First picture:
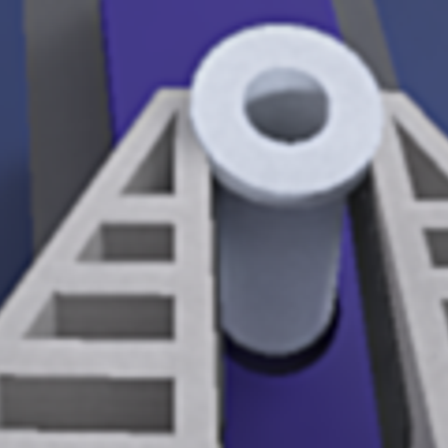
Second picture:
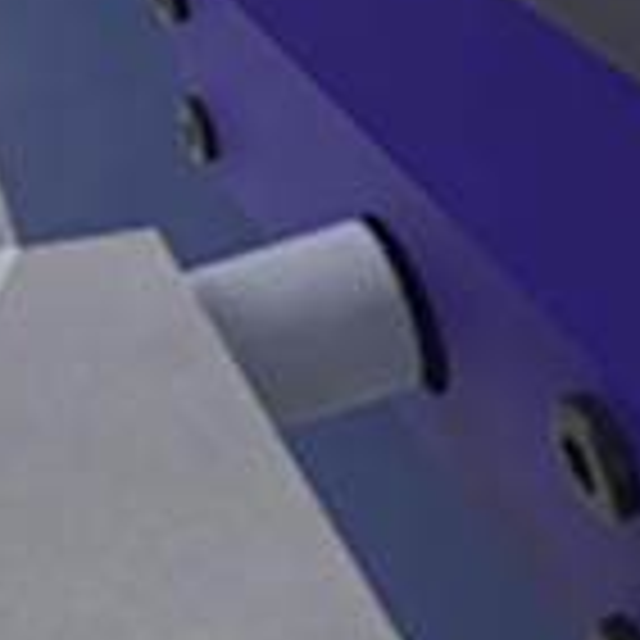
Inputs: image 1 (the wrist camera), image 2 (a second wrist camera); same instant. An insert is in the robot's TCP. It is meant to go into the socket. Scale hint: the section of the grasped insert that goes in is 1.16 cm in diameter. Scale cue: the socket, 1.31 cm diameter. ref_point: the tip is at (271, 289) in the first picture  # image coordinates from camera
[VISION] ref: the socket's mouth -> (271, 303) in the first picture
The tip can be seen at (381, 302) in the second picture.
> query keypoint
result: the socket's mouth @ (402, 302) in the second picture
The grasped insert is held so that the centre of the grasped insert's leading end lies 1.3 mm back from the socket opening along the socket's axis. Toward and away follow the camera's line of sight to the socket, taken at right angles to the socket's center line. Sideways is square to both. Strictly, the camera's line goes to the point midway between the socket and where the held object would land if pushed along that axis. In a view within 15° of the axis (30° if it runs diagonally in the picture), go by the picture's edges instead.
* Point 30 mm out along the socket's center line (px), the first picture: (288, 121)
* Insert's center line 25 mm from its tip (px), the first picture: (284, 129)
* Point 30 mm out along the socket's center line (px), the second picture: (6, 443)
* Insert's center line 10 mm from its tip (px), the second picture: (251, 344)
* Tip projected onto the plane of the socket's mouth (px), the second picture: (397, 297)
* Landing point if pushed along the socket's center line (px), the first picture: (270, 296)

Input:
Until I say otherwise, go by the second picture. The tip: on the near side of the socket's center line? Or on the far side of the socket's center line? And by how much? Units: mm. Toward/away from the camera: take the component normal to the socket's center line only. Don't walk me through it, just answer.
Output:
Far side, 1 mm

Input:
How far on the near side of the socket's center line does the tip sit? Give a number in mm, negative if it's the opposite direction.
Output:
-1
